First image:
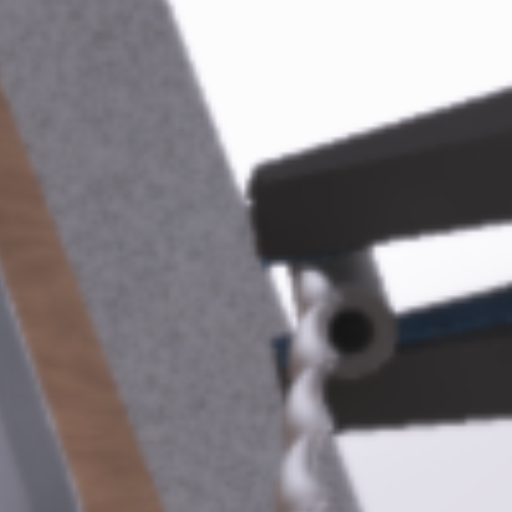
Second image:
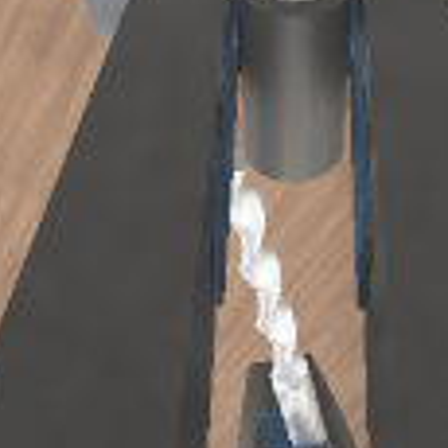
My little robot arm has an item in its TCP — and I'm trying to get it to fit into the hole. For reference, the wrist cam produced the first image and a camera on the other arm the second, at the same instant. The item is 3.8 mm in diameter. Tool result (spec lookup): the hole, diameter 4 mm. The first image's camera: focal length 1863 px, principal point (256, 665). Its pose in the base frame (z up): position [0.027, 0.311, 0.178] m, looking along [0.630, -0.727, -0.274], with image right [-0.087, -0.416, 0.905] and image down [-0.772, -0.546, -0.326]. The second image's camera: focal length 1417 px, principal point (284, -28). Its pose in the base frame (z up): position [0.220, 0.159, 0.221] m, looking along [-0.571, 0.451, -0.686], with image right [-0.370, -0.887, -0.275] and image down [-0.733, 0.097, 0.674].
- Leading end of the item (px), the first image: (319, 287)
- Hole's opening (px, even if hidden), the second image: (292, 148)
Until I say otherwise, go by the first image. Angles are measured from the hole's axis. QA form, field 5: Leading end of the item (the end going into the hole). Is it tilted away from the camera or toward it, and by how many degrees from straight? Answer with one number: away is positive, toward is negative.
-8.4°
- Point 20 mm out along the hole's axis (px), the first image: (371, 422)
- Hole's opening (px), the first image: (348, 333)
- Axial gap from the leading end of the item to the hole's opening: 3.2 mm
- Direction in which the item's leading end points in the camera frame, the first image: [0.07, -0.63, 0.78]
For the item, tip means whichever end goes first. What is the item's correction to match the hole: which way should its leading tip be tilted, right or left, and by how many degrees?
Left, 8.2 degrees
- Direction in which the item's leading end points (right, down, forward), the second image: [-0.15, -0.70, -0.70]
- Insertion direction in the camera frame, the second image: [0.01, -0.79, -0.61]
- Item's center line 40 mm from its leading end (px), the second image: (296, 396)
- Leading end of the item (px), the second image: (227, 159)
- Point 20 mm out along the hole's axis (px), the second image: (290, 310)
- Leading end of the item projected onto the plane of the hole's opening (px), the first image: (317, 275)
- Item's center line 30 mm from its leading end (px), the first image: (301, 495)
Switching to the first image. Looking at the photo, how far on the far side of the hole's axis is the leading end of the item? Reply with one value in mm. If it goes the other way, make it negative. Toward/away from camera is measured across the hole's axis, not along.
-5.5
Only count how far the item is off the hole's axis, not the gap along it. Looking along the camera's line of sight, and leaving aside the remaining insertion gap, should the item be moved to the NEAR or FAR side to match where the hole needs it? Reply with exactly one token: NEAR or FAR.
FAR
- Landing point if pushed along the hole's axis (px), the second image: (226, 131)
